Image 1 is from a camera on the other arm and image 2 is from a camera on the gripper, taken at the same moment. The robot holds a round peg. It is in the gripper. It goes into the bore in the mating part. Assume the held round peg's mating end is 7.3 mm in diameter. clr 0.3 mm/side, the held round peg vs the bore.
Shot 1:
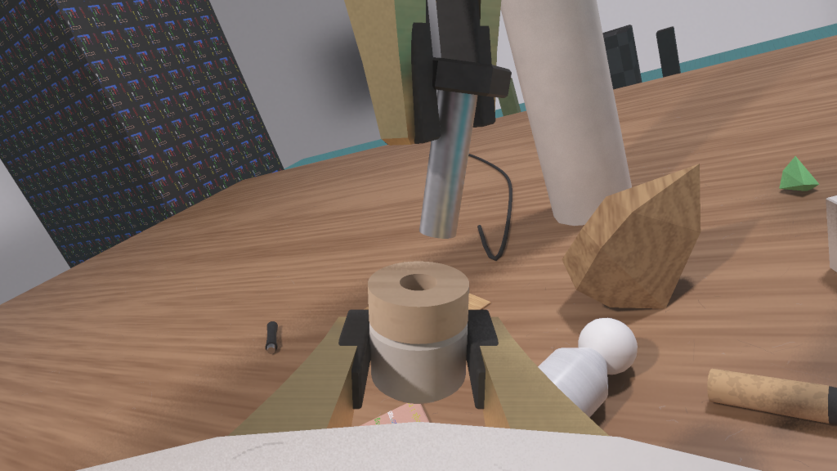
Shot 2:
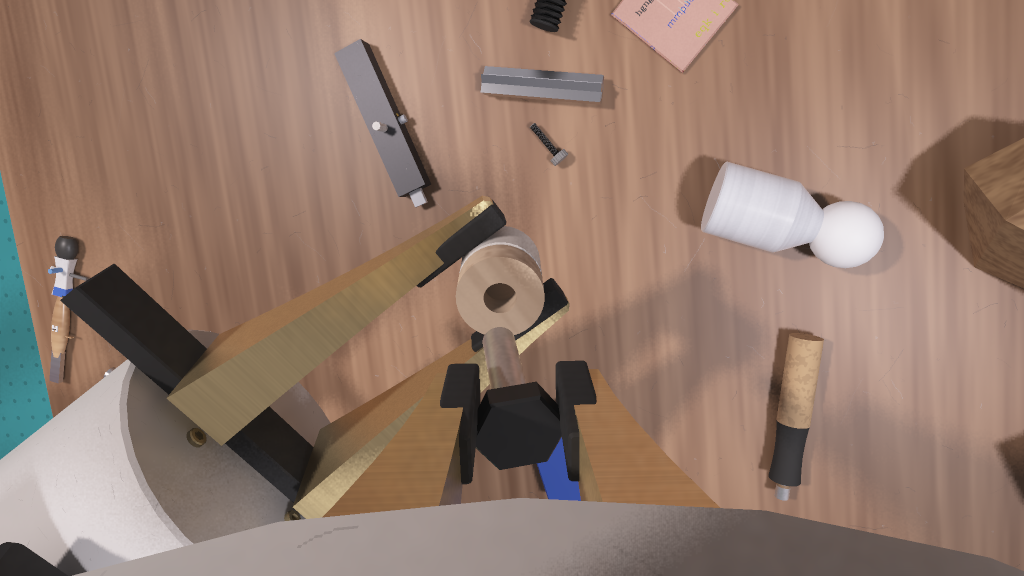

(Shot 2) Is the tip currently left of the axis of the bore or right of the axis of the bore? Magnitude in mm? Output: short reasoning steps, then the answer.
Tip at [498, 340], bore at [500, 298]
Gap along the axis ≈ 12.2 mm
Pushed straight in, it lands at [499, 316]
Its miss has a component of 0.3 px left
Scale that way ≈ 4.15 px/mm
Offset = 0.3 / 4.15 = 0.1 mm
=> 0.1 mm left

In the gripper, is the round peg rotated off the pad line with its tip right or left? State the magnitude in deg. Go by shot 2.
8 deg left

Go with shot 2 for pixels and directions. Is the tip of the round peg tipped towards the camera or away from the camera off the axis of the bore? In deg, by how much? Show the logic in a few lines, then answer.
If it were straight, the round peg would be seen about 29° from end-on
It's seen about 33° from end-on
Its tail end leans 33 - 29 = 4° away from the camera, so its tip points towards the camera
=> 4 deg towards

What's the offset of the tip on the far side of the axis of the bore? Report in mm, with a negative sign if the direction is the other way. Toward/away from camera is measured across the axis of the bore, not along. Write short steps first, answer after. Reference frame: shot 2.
Shot 2: tip at [498, 340], bore at [500, 298]
Shot 1: tip at [437, 232], bore at [418, 281]
Let g be the gap along the axis, d the offset away from shot 2's camera, and s the offset to the right in shot 2
s ≈ -0.1 mm
In shot 2 it looks 9.6 mm out along the axis: 0.43 g + 0.9 d = 9.6
In shot 1 it looks 9.6 mm out along the axis: 0.9 g - 0.27 d + 0.35 s = 9.6
Solving: g = 12.2 mm, d = 4.9 mm
=> 4.9
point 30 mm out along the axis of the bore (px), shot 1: [418, 138]
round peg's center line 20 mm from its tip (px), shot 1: [452, 129]
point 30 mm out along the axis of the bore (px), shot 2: [498, 364]
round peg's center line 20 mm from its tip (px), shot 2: [510, 395]
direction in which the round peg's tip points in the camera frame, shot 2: [-0.14, -0.46, 0.88]
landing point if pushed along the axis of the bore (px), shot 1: [436, 288]

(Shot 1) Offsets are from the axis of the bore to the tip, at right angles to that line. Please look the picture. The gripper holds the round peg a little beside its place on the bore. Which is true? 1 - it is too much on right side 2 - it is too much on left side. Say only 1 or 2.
1
